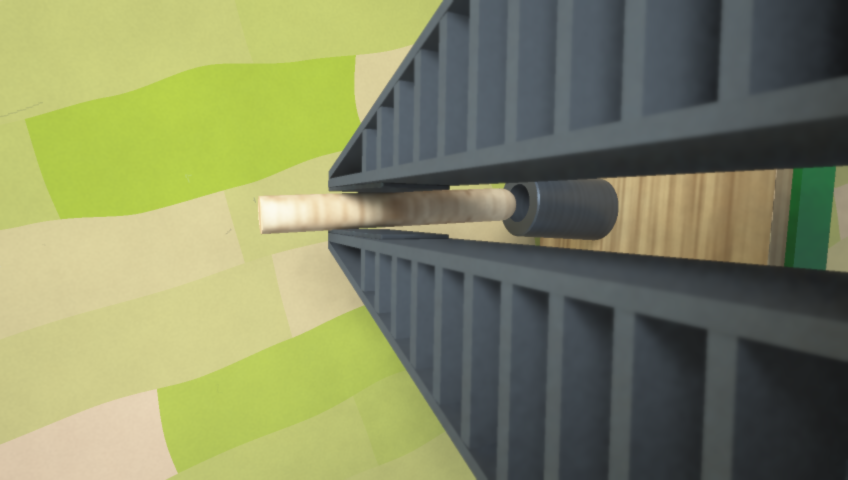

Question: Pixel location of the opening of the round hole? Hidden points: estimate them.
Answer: (518, 203)

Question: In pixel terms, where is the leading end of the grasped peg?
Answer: (513, 203)

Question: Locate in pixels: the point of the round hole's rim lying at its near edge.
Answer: (529, 203)

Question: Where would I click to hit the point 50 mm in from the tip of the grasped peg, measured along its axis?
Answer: (307, 213)

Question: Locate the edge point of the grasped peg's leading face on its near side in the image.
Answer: (517, 204)

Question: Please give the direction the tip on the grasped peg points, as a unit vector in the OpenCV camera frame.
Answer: [0.93, -0.06, 0.37]

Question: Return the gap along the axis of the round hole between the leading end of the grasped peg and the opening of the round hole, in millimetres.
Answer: 6.7 mm

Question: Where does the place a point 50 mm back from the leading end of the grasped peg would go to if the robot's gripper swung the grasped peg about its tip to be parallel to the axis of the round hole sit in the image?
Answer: (311, 187)

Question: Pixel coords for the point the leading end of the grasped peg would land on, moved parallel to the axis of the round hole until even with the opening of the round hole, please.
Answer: (536, 205)

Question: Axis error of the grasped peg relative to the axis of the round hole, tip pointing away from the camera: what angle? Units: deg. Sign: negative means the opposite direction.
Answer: -3

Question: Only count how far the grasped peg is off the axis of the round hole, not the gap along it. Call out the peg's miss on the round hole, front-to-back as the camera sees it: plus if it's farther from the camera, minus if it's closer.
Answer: -7.8 mm

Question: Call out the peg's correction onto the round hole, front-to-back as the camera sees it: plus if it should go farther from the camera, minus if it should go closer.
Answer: +7.8 mm

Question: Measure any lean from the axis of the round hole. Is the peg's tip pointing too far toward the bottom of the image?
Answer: No
